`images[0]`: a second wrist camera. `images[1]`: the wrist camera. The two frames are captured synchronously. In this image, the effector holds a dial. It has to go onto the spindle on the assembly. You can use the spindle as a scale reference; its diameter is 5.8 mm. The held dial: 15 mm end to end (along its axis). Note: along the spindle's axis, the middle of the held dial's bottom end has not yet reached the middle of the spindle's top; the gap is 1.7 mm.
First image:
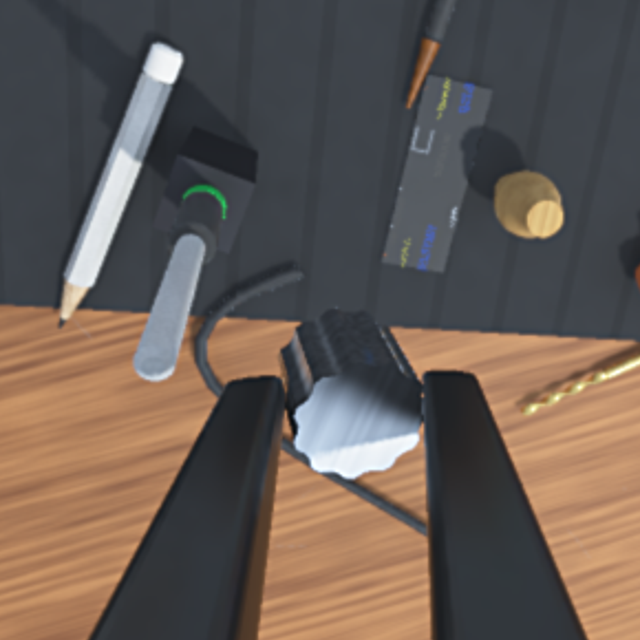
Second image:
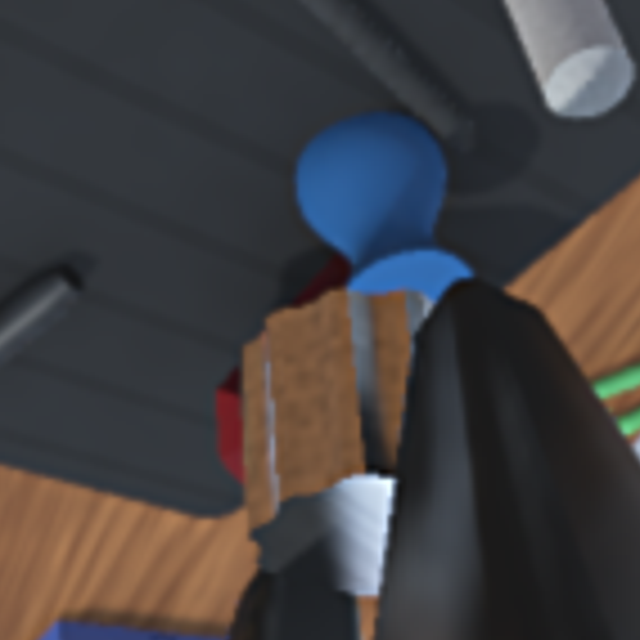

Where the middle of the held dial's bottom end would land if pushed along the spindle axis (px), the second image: (358, 343)
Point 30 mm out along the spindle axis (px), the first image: (111, 499)
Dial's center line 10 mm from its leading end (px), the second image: (375, 478)
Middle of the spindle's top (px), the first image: (153, 367)
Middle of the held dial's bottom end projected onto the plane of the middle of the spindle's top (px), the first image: (337, 357)
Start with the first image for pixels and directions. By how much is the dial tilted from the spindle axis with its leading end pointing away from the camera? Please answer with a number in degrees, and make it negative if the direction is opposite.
-3
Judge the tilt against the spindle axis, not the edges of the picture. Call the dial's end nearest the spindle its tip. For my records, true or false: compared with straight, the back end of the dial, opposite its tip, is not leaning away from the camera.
False
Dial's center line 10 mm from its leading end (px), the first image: (354, 400)
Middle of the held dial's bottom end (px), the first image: (338, 363)
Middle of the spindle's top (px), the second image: (595, 96)
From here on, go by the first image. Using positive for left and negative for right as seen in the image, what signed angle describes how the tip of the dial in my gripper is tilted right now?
8°
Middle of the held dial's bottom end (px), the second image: (363, 361)
